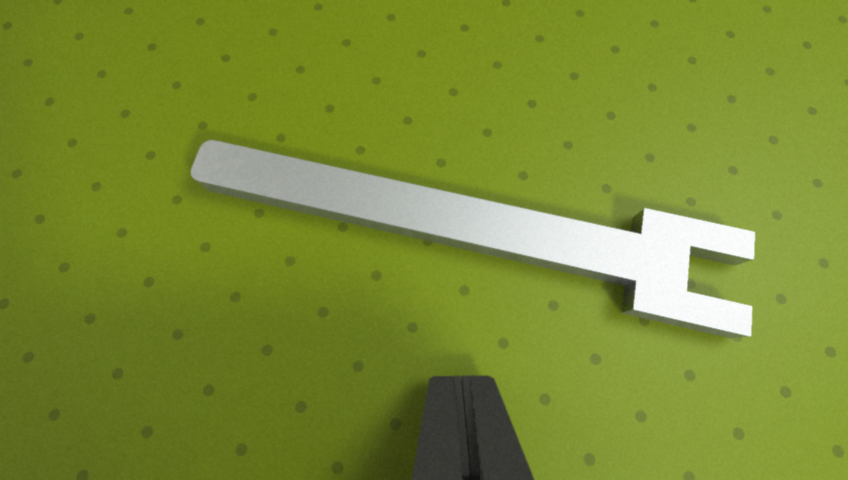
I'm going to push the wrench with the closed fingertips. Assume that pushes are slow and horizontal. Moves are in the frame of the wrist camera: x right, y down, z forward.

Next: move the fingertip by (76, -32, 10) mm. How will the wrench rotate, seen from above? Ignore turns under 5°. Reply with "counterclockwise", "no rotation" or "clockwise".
counterclockwise

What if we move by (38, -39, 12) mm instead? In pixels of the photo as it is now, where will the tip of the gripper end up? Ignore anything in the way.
(589, 231)
